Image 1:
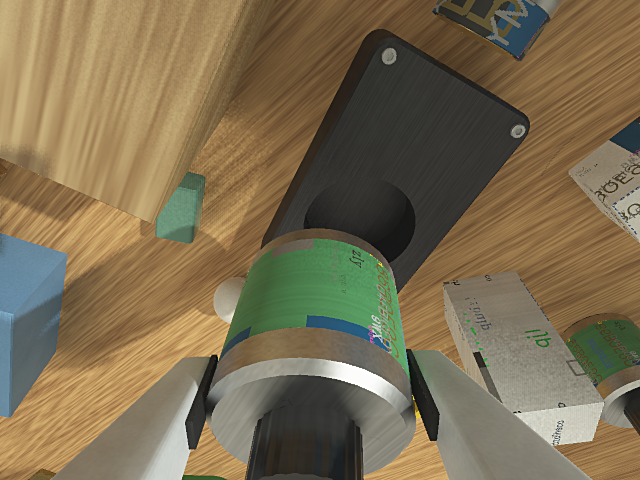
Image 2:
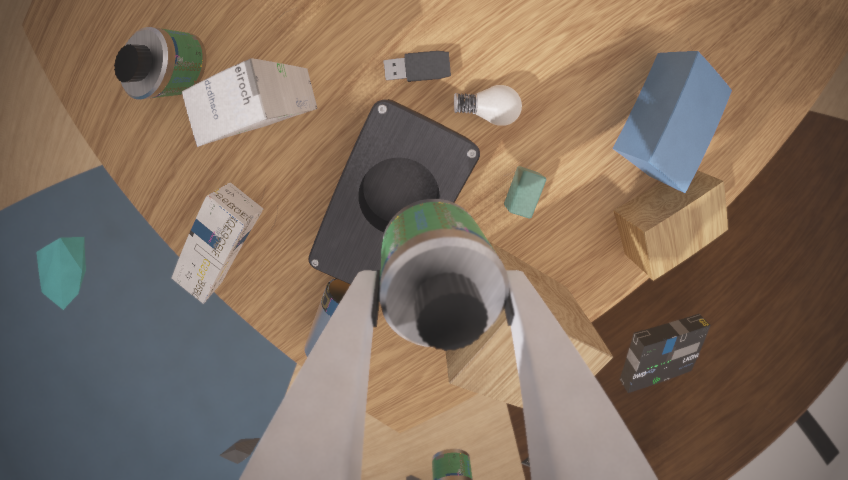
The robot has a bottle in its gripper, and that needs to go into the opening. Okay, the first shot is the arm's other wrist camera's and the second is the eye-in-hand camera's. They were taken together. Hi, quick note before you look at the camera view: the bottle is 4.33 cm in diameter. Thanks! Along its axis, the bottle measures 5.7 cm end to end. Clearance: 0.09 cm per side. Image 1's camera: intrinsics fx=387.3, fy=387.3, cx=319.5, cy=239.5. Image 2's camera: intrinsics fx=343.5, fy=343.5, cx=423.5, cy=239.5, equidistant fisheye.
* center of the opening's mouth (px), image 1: [359, 228]
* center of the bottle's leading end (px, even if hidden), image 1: [320, 285]
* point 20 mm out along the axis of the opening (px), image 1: [364, 258]
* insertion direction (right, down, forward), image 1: [-0.01, -0.56, 0.83]
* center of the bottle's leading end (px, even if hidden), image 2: [431, 244]
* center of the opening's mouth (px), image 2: [398, 197]
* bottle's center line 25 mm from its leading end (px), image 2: [438, 271]
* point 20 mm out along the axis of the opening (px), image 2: [397, 209]
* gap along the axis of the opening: 44.2 mm
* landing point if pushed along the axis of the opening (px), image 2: [428, 211]
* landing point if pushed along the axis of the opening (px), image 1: [319, 211]
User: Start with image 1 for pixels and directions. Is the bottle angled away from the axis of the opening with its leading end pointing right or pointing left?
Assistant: right
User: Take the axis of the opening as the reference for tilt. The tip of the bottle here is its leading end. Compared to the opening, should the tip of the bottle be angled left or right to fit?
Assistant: Left.
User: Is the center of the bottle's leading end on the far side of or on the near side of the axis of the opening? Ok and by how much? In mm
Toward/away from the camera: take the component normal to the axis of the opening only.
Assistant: 9.9 mm to the near side
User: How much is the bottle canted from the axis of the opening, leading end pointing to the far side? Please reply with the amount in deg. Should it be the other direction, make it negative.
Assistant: 0
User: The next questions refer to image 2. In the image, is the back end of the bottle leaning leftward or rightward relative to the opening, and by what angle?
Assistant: Rightward, 4°
